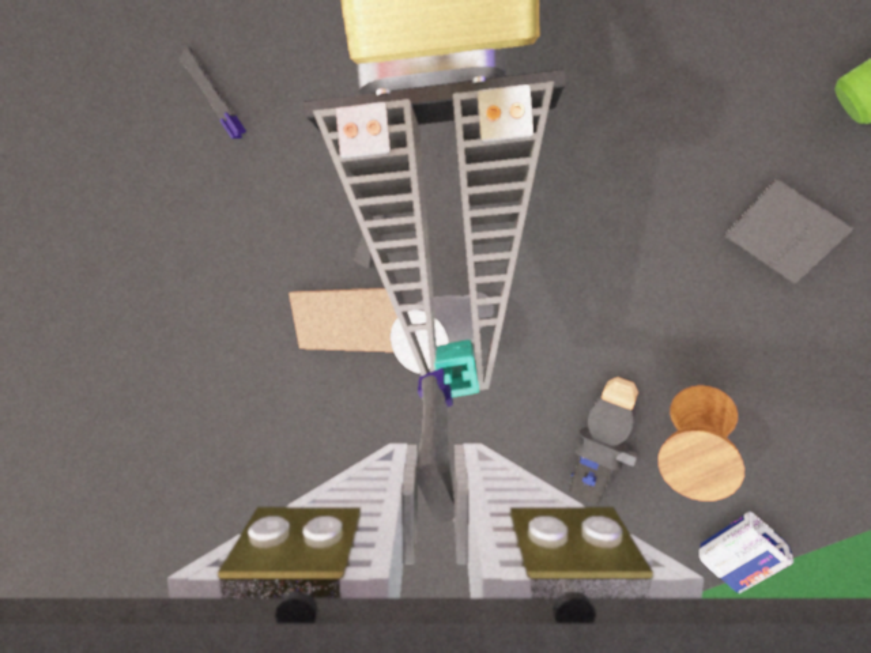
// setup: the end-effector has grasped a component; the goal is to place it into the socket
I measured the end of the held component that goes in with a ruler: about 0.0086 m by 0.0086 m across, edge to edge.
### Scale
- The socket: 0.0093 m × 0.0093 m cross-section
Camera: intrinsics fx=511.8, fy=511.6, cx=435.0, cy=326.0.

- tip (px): [435, 382]
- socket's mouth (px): [456, 377]
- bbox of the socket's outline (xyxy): [442, 364, 471, 391]
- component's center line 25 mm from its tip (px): [435, 408]
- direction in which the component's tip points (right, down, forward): [0.00, -0.20, 0.98]
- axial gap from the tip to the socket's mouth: 6 mm
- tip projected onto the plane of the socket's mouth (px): [436, 376]
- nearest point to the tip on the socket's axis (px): [456, 384]
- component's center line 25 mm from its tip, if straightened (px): [431, 411]

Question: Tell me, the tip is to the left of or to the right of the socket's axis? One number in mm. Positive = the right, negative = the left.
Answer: -7

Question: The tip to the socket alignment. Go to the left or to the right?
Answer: right

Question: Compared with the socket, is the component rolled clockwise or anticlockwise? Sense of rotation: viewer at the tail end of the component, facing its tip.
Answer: anticlockwise

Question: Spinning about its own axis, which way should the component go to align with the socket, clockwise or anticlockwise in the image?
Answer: It should go clockwise.

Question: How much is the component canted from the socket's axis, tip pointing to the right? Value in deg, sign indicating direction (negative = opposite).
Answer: -3

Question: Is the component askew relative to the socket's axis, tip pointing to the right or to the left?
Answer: left

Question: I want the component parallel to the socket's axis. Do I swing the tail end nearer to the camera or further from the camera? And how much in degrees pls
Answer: 2 degrees further

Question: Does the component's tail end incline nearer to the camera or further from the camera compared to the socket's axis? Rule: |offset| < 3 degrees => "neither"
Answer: neither

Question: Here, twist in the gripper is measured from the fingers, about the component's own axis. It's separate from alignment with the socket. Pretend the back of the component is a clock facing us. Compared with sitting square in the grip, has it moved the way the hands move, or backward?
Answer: It has moved backward, 23°.
